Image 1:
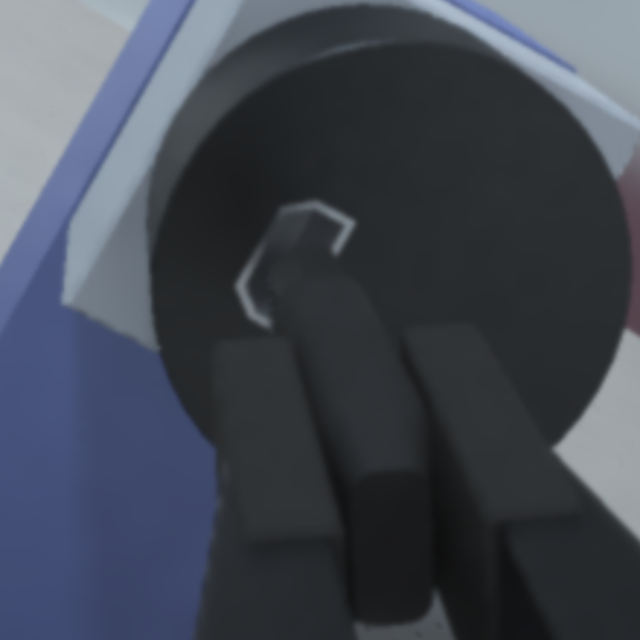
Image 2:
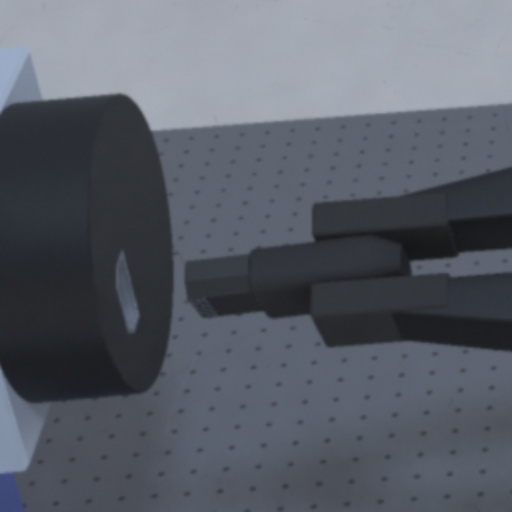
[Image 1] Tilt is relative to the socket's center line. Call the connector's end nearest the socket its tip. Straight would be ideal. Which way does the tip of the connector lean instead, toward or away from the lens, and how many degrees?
Away from the lens, 2°

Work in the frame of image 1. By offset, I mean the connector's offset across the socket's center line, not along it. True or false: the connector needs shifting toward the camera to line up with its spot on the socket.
False

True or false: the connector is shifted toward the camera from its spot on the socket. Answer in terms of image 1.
True

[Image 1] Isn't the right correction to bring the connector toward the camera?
No

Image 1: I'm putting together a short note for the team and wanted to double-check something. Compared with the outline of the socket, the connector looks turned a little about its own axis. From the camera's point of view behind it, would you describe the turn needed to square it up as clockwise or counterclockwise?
Clockwise

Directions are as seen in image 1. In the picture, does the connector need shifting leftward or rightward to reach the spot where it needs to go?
It needs shifting rightward.
